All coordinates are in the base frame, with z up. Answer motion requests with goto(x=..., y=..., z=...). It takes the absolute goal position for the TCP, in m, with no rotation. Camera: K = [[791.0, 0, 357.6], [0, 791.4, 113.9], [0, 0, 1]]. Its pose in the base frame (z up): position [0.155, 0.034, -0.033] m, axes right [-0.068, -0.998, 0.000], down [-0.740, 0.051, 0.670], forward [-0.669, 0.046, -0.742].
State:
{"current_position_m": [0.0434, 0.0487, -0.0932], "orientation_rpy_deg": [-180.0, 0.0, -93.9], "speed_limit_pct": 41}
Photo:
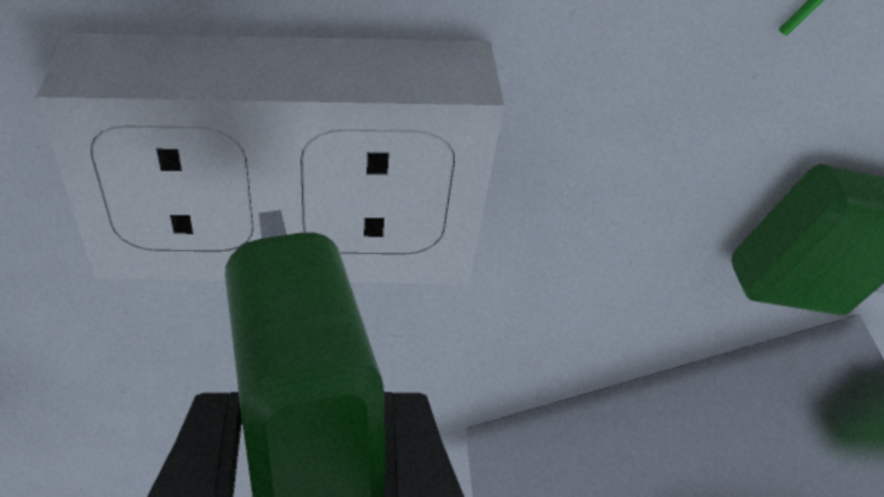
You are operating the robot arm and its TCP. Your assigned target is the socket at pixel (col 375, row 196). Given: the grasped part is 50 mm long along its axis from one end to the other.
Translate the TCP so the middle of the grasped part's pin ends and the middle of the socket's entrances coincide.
goto(x=0.0258, y=0.0304, z=-0.1268)
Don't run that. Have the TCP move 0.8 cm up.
goto(x=0.0434, y=0.0487, z=-0.0852)
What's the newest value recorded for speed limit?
41%
